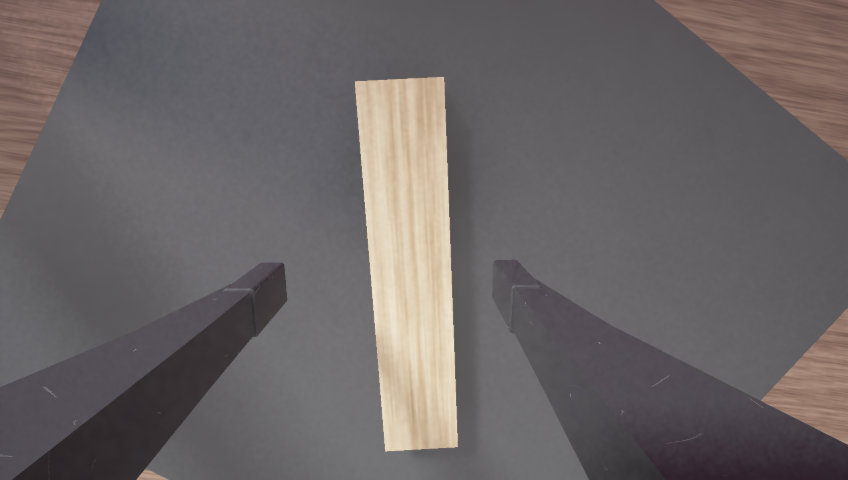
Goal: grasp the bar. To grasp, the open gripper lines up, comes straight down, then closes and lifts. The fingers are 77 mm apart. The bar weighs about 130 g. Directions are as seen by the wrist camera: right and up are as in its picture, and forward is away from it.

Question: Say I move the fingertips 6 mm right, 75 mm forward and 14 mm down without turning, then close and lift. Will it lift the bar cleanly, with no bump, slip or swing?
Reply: Yes.
